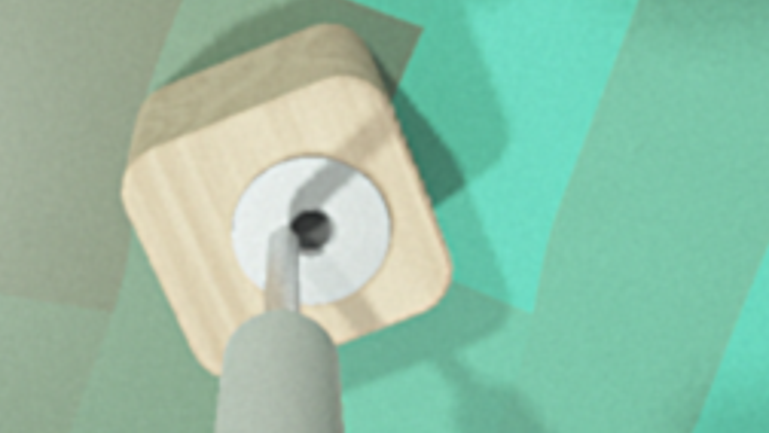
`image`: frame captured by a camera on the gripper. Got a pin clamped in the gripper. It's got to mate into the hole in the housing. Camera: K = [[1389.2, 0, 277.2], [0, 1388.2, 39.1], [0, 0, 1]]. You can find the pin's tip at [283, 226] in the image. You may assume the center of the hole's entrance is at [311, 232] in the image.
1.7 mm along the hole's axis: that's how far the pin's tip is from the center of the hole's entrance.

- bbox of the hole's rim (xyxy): [289, 211, 333, 252]
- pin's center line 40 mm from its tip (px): [280, 371]
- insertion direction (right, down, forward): [-0.03, -0.26, 0.97]
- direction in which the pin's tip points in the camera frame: [0.01, -0.22, 0.97]
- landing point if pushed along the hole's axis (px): [282, 221]
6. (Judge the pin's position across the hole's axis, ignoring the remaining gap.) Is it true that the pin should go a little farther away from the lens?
Yes
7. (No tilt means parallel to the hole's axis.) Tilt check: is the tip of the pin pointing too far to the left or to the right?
right
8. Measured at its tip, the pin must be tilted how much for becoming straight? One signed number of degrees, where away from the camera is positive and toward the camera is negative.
-2°
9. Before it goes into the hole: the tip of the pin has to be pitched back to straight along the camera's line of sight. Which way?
Toward the lens
